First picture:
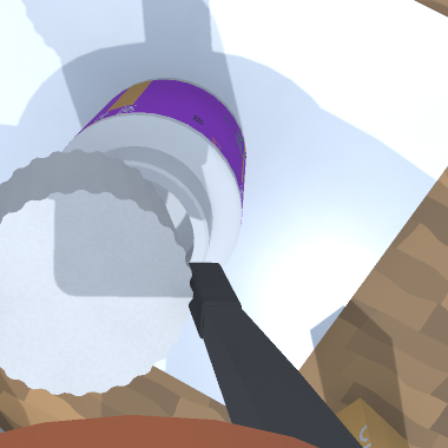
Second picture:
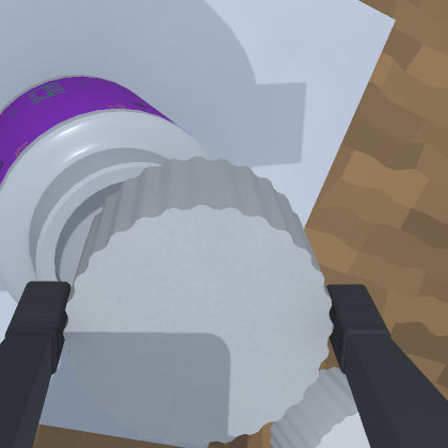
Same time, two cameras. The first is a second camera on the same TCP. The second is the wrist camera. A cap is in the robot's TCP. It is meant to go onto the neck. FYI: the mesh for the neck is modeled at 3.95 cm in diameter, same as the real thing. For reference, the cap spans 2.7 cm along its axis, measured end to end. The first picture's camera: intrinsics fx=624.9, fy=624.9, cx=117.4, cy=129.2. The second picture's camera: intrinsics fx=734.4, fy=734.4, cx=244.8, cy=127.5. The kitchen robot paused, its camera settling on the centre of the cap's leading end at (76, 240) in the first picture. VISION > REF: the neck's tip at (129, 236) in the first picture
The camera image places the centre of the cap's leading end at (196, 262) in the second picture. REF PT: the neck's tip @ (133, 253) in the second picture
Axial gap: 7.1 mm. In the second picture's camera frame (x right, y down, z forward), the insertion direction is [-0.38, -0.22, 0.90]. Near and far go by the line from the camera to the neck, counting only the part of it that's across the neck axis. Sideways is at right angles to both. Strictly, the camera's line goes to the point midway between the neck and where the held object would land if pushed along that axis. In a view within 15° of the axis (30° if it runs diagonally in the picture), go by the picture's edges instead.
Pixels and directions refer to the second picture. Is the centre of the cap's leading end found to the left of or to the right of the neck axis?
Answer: right

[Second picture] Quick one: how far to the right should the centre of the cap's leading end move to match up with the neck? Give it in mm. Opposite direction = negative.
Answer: -12

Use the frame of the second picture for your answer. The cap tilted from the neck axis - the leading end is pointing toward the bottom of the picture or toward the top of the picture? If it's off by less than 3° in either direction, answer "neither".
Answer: neither
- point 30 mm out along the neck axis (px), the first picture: (100, 299)
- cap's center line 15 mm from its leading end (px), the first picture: (78, 269)
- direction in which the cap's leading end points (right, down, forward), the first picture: [-0.09, -0.26, 0.96]
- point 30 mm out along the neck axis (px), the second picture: (176, 319)
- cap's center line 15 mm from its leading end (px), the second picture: (198, 297)
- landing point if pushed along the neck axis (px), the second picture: (186, 250)
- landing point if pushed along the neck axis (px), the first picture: (84, 228)
